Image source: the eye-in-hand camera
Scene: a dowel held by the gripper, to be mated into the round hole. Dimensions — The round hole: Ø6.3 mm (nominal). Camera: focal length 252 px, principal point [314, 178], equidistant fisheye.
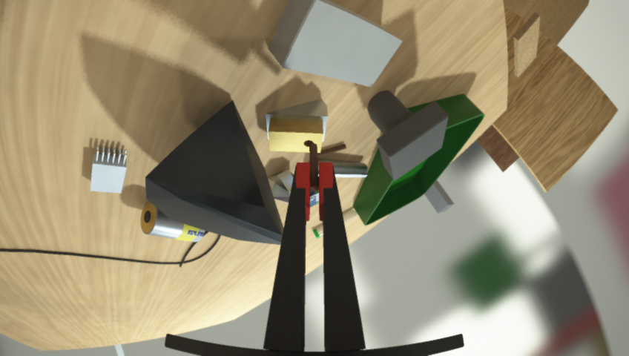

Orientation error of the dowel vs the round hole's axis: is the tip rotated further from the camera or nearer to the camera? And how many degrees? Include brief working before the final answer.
Tip at [313, 145]
20 mm back along its center line: [314, 173]
If it were straight, that would be at [313, 173]
The difference has a component of 0.5 px nearer to the camera
At about 1.01 px/mm, that's 0.5 / 1.01 = 0.5 mm
Its tail end leans asin(0.5 / 20) = 1° that way, so its tip points further from the camera
Final answer: further, 1 deg
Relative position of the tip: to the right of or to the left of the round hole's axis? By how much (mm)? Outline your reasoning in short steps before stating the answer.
Tip at [313, 145], round hole at [308, 143]
Gap along the axis ≈ 9.9 mm
Pushed straight in, it lands at [313, 133]
Its miss has a component of 4.4 px to the right
Scale that way ≈ 1.58 px/mm
Offset = 4.4 / 1.58 = 2.8 mm
Final answer: right, 2.8 mm
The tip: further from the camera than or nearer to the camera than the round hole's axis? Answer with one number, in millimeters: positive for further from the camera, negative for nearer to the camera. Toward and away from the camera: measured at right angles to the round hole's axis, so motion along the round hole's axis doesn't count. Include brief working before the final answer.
Tip at [313, 145], round hole at [308, 143]
Gap along the axis ≈ 9.9 mm
Pushed straight in, it lands at [313, 133]
Its miss has a component of 10.1 px nearer to the camera
Scale that way ≈ 1.05 px/mm
Offset = 10.1 / 1.05 = 9.6 mm
Final answer: -9.6
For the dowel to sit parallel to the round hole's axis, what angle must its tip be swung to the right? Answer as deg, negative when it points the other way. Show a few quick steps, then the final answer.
Tip at [313, 145]
20 mm back along its center line: [314, 173]
If it were straight, that would be at [313, 173]
The difference has a component of 0.9 px to the right
At about 1.83 px/mm, that's 0.9 / 1.83 = 0.5 mm
Its tail end leans asin(0.5 / 20) = 1° that way, so its tip points to the left
Final answer: 1
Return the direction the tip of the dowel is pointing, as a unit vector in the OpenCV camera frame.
[-0.03, -0.83, 0.56]
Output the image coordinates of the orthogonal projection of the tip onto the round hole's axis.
[308, 155]
